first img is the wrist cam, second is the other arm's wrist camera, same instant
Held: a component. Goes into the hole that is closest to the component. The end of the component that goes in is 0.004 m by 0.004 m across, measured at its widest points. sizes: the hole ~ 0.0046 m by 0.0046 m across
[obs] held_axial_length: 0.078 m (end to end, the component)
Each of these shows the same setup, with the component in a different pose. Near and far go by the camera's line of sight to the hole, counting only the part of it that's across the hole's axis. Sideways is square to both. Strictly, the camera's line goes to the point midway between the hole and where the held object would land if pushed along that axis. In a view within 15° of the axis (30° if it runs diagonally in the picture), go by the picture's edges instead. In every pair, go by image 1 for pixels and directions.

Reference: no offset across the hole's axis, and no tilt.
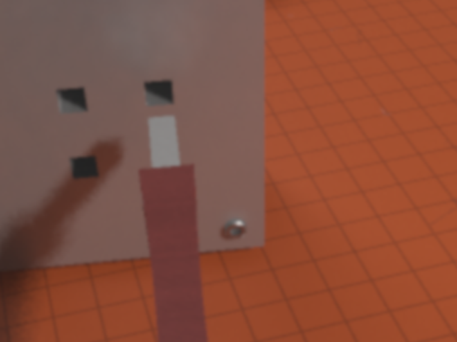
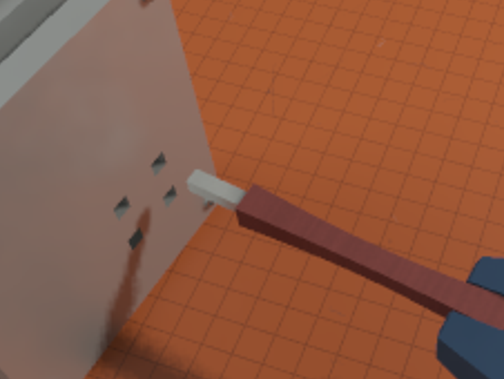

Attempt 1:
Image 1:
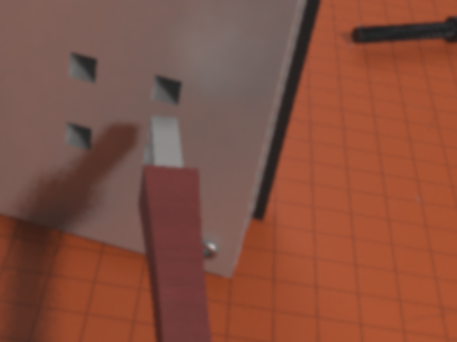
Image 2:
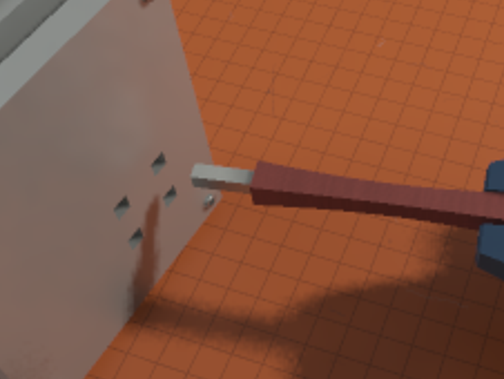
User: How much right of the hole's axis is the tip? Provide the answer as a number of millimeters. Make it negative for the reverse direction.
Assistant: 2.2
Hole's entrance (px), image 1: x=166, y=90
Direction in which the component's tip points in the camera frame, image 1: [-0.10, -0.69, 0.71]

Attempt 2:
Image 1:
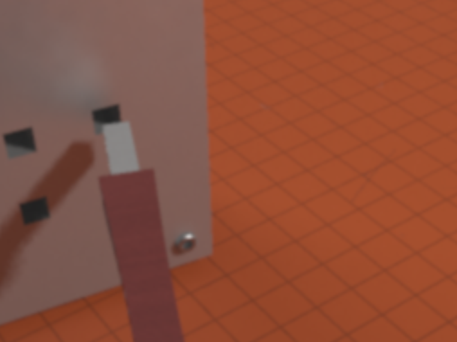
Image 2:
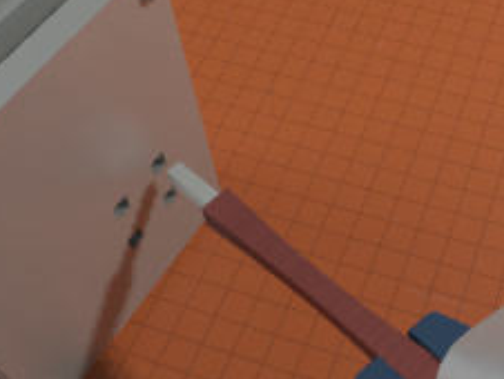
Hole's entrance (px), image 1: x=107, y=119
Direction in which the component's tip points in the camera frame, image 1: [-0.19, -0.68, 0.71]

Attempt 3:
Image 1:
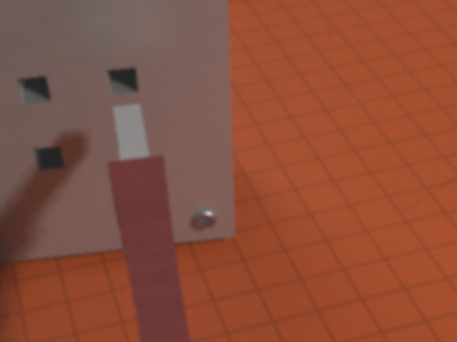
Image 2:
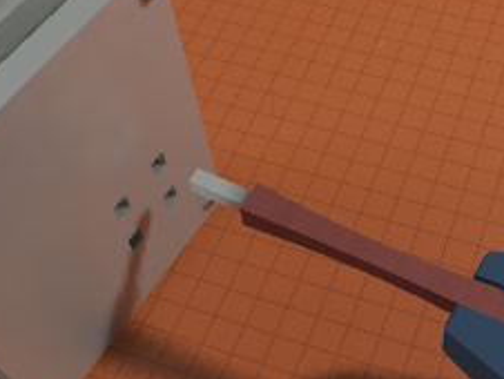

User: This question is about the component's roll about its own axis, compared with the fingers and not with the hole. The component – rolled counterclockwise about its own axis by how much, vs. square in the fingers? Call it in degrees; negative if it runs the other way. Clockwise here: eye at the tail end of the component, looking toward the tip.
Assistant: 0

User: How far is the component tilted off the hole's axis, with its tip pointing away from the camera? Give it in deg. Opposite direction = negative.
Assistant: -2

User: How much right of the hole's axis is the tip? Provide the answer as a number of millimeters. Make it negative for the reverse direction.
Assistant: 0.2
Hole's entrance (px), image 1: x=123, y=81
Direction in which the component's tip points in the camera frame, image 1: [-0.17, -0.72, 0.68]

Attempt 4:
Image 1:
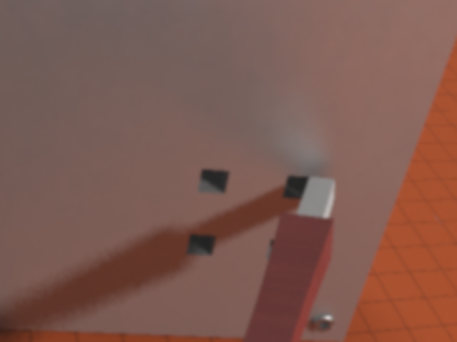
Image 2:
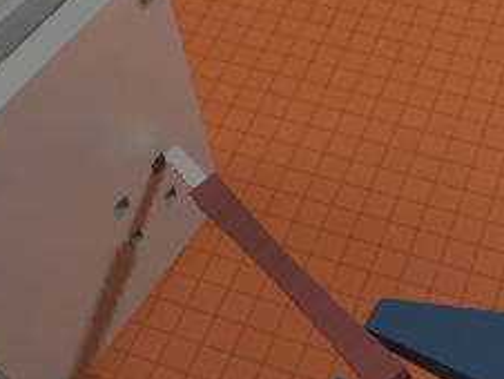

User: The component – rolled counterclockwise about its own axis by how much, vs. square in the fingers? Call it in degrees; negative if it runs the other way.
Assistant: -3

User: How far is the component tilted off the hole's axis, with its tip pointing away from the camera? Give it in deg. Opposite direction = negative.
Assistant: 14

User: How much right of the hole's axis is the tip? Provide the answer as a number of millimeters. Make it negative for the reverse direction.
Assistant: 3.6
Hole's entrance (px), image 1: x=298, y=187
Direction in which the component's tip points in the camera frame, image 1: [0.25, -0.56, 0.79]
